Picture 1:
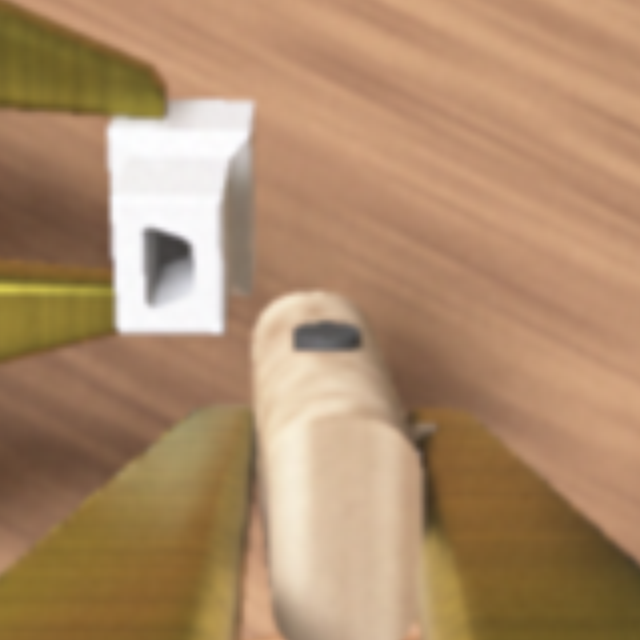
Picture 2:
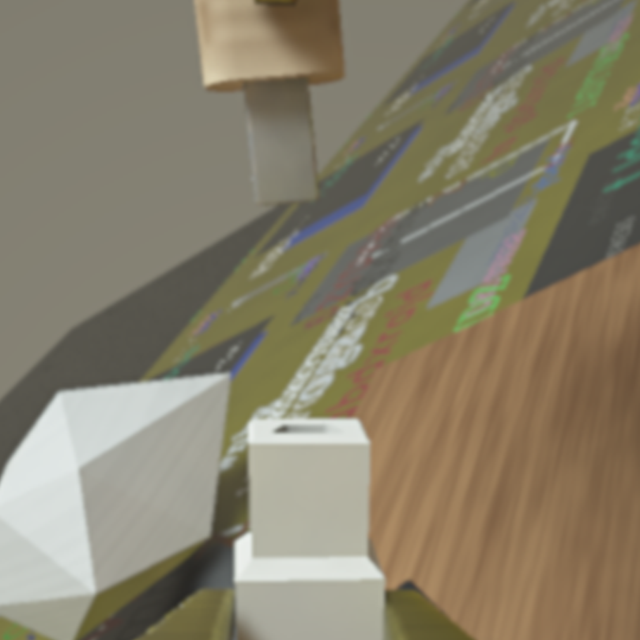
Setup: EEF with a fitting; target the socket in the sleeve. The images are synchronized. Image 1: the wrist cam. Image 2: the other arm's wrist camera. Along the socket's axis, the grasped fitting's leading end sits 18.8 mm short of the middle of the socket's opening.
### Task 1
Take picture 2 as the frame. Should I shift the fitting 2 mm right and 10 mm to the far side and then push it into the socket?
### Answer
No. That move goes the wrong way. Swing the fitting's rear end 6 deg right and 4 deg to the near side, pivoting on its leading end. Move the fitting 2 mm right and 10 mm to the near side. Then guide it straight in.
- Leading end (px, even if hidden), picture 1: [304, 348]
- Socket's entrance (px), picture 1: [168, 268]
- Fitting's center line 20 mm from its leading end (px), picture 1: [326, 452]
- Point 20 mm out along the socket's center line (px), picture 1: [143, 372]
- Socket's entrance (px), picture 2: [307, 428]
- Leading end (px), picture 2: [287, 203]
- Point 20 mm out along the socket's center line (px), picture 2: [307, 191]
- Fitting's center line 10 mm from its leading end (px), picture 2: [275, 83]
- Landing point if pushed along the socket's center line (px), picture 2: [288, 405]
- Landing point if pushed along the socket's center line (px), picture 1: [308, 252]
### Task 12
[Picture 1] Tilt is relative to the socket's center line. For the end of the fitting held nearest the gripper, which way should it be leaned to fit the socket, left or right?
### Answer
left
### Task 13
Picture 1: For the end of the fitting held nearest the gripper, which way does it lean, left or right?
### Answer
right
